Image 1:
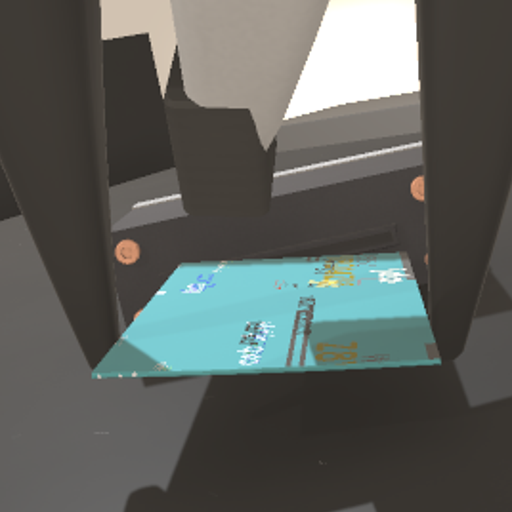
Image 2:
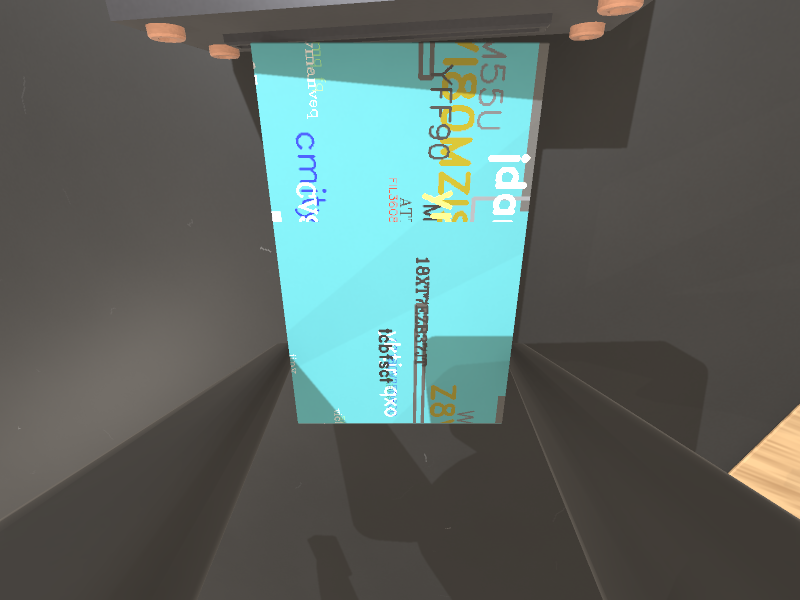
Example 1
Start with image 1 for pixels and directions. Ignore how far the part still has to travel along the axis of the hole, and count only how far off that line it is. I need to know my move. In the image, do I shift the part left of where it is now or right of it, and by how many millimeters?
Left of it, 3.6 mm
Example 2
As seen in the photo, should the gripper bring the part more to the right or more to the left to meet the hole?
It should bring it more to the left.
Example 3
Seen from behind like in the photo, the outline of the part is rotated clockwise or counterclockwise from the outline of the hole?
clockwise
